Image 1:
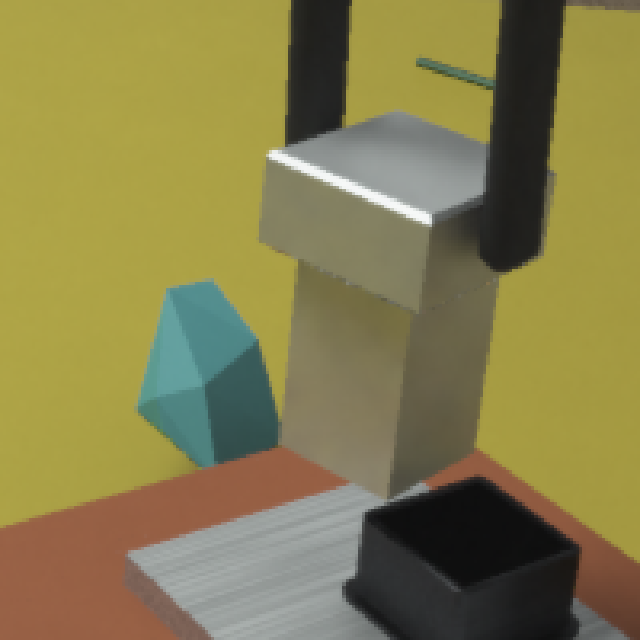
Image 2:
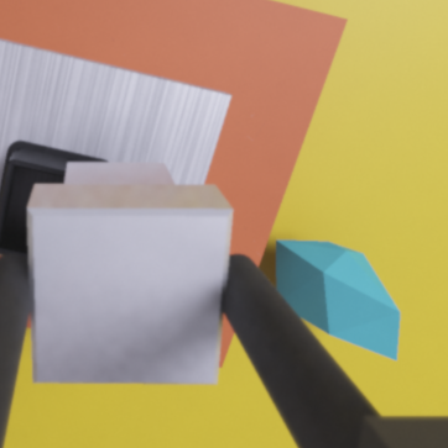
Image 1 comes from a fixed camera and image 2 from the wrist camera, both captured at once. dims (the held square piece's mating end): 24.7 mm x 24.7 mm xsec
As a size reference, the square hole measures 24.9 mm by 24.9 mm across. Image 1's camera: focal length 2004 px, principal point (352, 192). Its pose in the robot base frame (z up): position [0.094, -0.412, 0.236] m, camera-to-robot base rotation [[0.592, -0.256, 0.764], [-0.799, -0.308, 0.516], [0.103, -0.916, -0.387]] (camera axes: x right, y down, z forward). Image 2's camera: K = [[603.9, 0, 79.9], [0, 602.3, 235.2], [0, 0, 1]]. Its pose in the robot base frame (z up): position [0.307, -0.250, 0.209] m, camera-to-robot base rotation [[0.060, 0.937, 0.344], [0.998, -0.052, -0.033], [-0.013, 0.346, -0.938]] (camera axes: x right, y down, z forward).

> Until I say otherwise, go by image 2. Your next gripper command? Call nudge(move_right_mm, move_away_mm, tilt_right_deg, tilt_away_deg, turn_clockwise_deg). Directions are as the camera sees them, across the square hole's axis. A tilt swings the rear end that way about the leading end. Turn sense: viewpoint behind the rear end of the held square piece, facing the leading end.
nudge(-17.9, 7.0, 0, 0, 13)
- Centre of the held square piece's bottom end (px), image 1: (377, 448)
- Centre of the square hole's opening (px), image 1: (472, 530)
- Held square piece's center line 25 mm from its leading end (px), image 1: (392, 322)
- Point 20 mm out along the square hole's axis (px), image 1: (486, 431)
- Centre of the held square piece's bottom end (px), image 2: (114, 208)
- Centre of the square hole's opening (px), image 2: (48, 218)
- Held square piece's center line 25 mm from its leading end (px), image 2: (119, 242)
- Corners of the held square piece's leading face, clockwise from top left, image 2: (67, 162), (164, 162), (159, 252), (68, 251)
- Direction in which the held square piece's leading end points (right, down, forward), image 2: [0.01, -0.35, 0.94]
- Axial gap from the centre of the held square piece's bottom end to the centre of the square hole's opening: 11 mm
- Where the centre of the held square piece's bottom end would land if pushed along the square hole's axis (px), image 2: (113, 196)
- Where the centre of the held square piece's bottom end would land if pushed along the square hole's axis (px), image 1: (370, 500)
